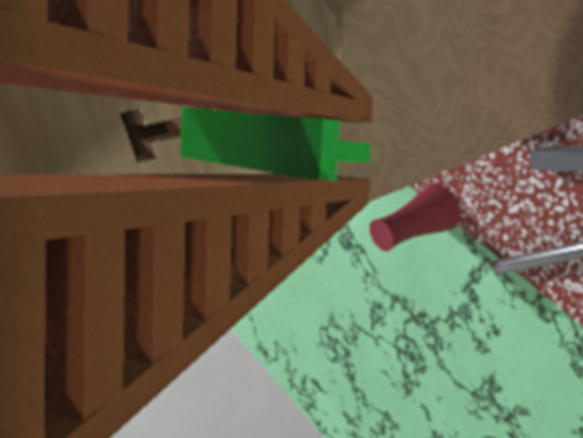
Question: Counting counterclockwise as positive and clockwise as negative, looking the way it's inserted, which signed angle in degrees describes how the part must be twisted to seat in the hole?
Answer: 18°
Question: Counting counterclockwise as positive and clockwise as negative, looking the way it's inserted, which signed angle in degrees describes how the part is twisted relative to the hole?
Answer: -18°
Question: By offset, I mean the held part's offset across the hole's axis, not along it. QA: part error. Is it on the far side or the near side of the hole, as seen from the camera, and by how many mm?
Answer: Far side, 3.6 mm
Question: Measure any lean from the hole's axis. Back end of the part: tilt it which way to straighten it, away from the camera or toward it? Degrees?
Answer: Toward the camera, 3°
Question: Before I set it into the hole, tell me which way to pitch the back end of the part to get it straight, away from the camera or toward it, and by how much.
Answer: Toward the camera by 3°
